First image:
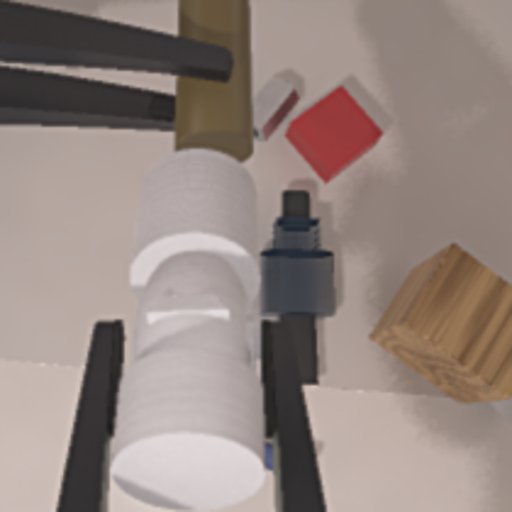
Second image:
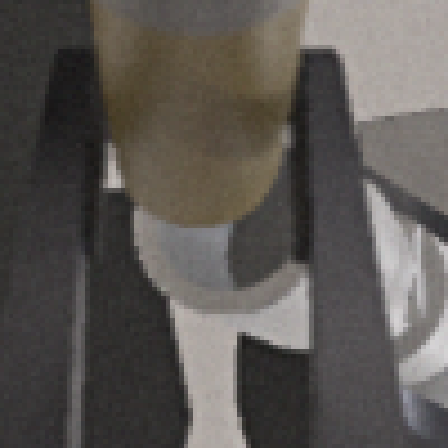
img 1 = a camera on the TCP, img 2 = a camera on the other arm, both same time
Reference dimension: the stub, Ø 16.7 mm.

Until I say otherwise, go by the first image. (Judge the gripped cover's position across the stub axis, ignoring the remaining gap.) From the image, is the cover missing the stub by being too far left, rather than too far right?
Yes
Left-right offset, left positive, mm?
3 mm
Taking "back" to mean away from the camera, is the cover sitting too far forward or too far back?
too far forward
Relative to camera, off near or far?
Near
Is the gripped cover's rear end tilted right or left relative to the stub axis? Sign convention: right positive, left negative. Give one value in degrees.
0
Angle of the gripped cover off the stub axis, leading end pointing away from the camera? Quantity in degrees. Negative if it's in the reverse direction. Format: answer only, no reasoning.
24
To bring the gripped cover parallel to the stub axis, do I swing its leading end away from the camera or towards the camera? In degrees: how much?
Towards, 24°
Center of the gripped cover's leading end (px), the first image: (198, 194)
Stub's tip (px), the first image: (213, 149)
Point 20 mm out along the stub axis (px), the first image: (213, 237)
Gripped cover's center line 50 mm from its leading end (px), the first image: (190, 399)
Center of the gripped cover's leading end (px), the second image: (231, 209)
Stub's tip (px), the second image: (197, 148)
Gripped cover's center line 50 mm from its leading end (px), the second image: (370, 291)
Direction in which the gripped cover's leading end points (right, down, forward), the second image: [-0.40, -0.28, -0.87]
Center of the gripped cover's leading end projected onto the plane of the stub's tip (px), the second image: (234, 175)
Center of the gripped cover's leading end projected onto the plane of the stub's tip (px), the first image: (198, 141)
